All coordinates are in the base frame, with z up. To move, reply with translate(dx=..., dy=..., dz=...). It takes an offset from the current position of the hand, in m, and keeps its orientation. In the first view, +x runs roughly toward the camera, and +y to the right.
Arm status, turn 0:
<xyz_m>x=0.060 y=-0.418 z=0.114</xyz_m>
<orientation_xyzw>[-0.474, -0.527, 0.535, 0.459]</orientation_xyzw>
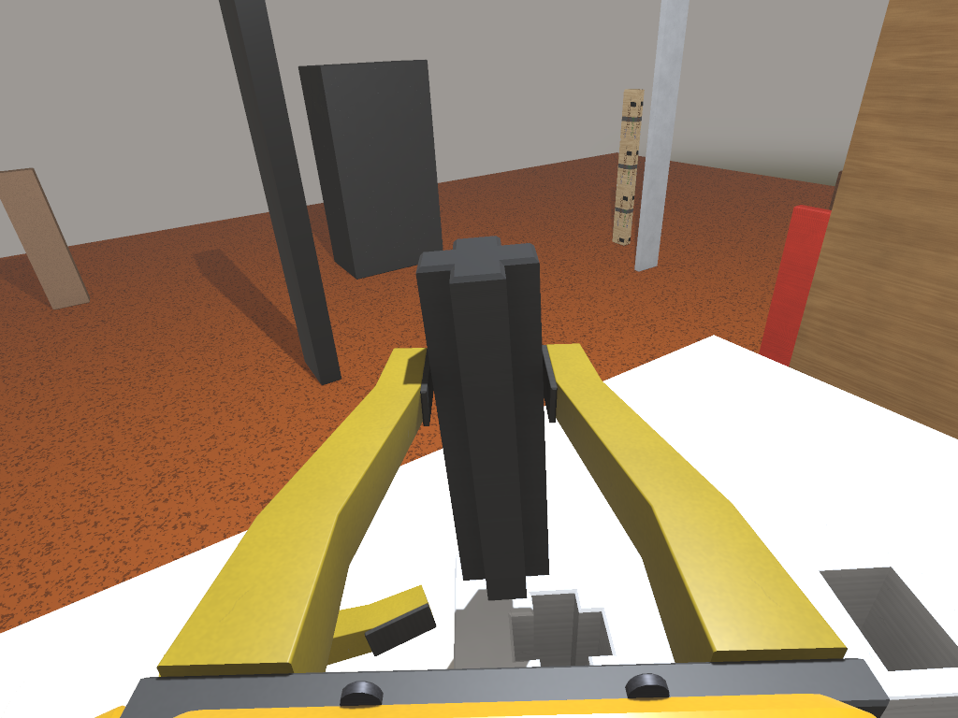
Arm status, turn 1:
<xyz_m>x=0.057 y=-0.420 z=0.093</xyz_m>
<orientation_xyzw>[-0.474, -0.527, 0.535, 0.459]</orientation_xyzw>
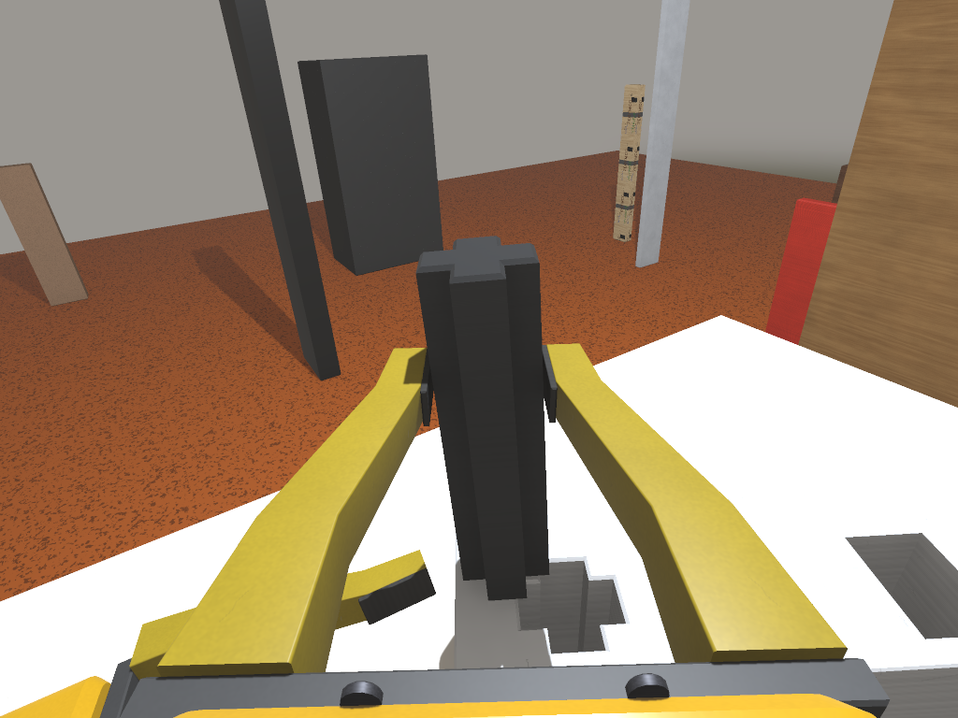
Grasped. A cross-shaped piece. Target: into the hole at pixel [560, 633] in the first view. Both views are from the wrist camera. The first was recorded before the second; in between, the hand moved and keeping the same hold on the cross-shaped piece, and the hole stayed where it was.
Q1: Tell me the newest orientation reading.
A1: [-0.474, -0.527, 0.535, 0.459]

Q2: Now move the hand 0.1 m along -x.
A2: translate(dx=-0.100, dy=0.000, dz=0.000)

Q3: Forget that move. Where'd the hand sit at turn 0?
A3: x=0.060 y=-0.418 z=0.114
